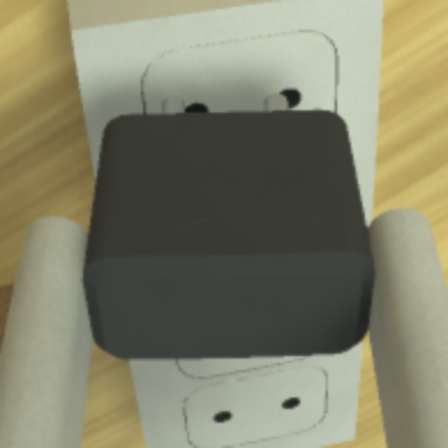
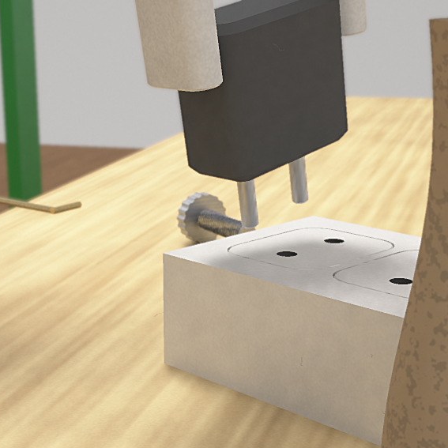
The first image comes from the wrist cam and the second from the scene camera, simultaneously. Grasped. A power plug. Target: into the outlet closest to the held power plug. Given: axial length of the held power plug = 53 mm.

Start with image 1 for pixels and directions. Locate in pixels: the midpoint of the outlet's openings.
(242, 106)

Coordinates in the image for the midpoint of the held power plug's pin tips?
(224, 102)

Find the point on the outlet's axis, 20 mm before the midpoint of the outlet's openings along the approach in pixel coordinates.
(266, 167)

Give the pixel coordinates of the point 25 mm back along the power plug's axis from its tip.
(226, 190)

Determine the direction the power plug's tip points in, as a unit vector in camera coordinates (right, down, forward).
[-0.02, -0.51, 0.86]

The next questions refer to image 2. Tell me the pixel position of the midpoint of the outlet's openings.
(311, 247)

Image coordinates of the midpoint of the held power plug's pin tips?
(276, 213)

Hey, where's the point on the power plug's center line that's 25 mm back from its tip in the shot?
(266, 120)

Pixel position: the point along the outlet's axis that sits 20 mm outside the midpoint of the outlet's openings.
(313, 171)

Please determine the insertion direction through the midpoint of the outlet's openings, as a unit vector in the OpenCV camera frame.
[0.02, 0.95, 0.31]

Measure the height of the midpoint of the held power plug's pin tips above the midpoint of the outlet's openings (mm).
8.6 mm

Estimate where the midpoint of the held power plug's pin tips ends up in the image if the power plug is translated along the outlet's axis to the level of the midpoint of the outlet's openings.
(275, 245)

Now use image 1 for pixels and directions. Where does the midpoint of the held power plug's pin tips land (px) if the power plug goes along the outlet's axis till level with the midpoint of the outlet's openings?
(215, 77)

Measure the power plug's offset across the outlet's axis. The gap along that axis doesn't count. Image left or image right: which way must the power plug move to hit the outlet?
Image right

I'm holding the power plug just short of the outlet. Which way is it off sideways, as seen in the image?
Left.

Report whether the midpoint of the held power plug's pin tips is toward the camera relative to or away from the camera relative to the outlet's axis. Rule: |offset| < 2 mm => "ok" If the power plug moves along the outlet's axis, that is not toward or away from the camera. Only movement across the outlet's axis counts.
toward

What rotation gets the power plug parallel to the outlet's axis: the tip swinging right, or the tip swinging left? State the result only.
left

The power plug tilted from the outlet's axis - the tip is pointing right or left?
right

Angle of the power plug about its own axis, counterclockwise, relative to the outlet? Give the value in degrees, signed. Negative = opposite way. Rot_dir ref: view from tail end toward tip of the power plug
-1.7

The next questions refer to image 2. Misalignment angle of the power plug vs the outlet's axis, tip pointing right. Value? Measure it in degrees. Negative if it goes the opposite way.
6.7
